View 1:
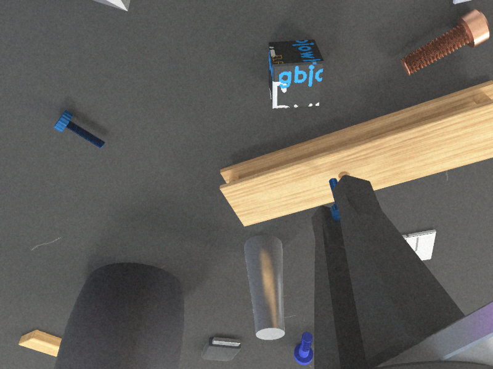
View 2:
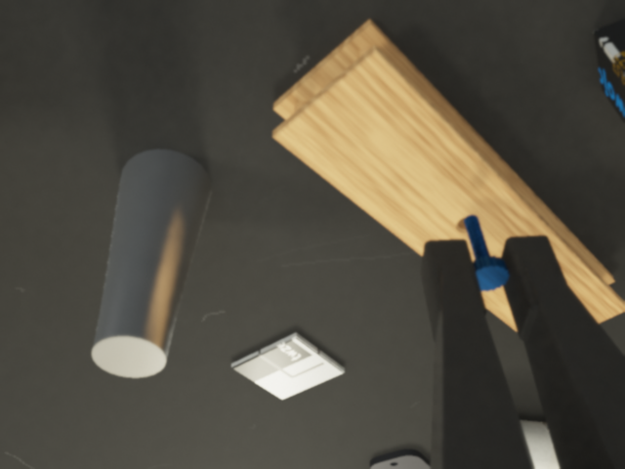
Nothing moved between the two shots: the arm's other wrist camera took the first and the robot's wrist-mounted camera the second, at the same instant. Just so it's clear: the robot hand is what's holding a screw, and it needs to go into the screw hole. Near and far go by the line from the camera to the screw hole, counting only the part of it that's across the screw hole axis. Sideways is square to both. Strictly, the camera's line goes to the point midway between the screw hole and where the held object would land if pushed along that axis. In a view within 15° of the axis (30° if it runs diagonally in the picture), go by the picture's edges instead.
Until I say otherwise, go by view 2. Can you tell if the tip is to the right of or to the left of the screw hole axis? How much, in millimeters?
1.4 mm right

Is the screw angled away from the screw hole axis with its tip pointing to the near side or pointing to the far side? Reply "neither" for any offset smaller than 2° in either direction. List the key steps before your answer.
If it were straight, the screw would be seen about 46° from end-on
It's seen about 46° from end-on
Its tail end leans 46 - 46 = 0°
Answer: neither

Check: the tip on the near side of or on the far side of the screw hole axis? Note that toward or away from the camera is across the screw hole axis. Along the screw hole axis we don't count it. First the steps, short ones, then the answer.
View 2: tip at (471, 219), screw hole at (467, 224)
View 1: tip at (332, 180), screw hole at (343, 176)
Let g be the gap along the axis, d the offset away from view 2's camera, and s the offset to the right in view 2
s ≈ 1.4 mm
In view 2 it looks -1.1 mm out along the axis: 0.72 g + 0.69 d = -1.1
In view 1 it looks -5.2 mm across the axis (right is positive): 0.91 d + 0.42 s = -5.2
Solving: g = 4.6 mm, d = -6.4 mm
Answer: Near side
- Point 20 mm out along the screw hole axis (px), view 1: (353, 206)
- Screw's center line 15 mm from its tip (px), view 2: (483, 261)
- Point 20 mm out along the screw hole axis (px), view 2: (483, 279)
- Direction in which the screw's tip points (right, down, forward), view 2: [-0.03, -0.71, 0.71]
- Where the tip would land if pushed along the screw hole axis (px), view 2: (467, 207)
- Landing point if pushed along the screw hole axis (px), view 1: (330, 174)

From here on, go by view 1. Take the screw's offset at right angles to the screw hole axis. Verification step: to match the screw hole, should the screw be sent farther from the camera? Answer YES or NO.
YES
